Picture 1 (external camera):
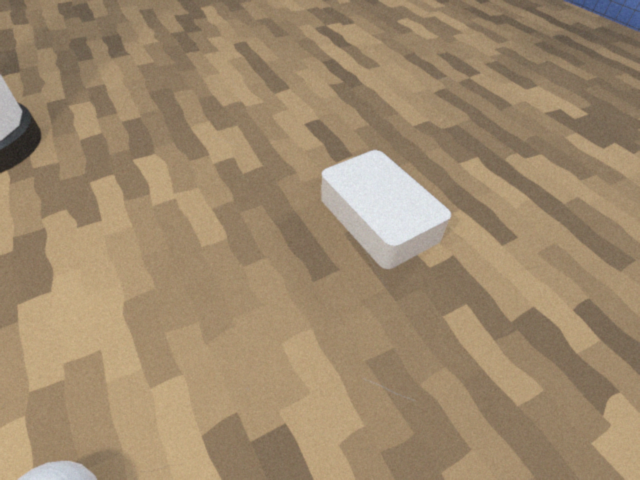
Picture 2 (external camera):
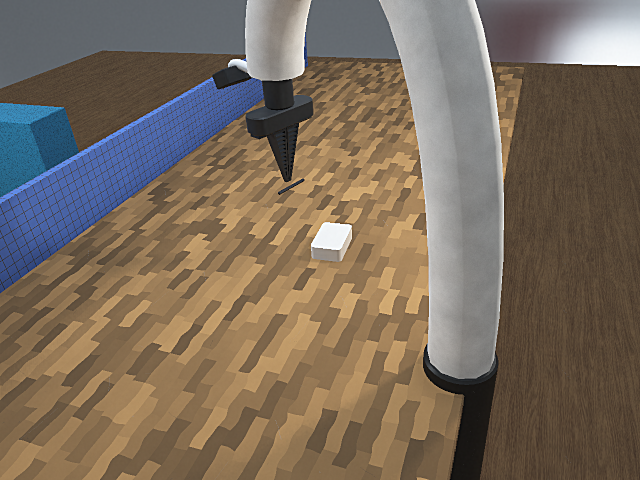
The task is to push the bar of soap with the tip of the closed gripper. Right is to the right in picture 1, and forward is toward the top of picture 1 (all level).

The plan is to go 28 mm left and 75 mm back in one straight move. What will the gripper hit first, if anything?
Nothing
